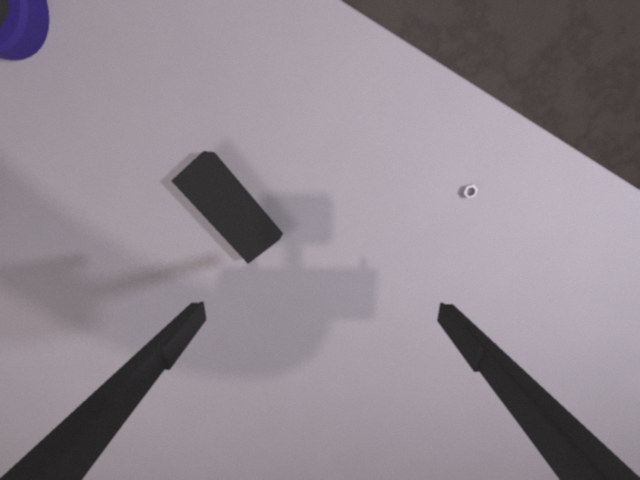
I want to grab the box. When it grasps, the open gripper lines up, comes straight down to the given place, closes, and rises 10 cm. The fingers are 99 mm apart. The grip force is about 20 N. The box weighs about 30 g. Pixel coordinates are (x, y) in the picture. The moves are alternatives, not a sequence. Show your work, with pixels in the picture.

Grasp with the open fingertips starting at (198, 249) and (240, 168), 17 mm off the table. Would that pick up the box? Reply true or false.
Way in: clear.
The fingers overlap it by 8 mm from their tips.
Width at the pads: 47 mm
Once gripped, the pads press on it about 15° from head-on.
Weight: about 30 g
Center of mass: (231, 209), 10 mm horizontally from the middle of where it's gripped
The pads can hold that.
Answer: true

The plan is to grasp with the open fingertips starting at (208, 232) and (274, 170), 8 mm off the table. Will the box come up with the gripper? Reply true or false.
Way in: clear.
The fingers overlap it by 18 mm from their tips.
Width at the pads: 43 mm
Once gripped, the pads press on it head-on.
Weight: about 30 g
Center of mass: (231, 209), 1 mm horizontally from the middle of where it's gripped
The pads can hold that.
Answer: true

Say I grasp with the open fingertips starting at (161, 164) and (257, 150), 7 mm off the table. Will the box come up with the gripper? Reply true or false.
Way in: clear.
The fingers overlap it by 18 mm from their tips.
They meet a corner or a slope.
That's too steep for friction to hold.
Answer: false

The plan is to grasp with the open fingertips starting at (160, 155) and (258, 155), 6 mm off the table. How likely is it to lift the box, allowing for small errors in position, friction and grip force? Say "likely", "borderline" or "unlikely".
Way in: clear.
The fingers overlap it by 19 mm from their tips.
They only catch its edge, so the first finger pushes it aside.
Answer: unlikely

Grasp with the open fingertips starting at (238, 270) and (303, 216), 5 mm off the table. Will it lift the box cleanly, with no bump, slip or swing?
Way in: clear.
The fingers overlap it by 20 mm from their tips.
Width at the pads: 43 mm
Once gripped, the pads press on it head-on.
Weight: about 30 g
Center of mass: (231, 209), 54 mm horizontally from the middle of where it's gripped
The pads can hold that.
Answer: Yes.
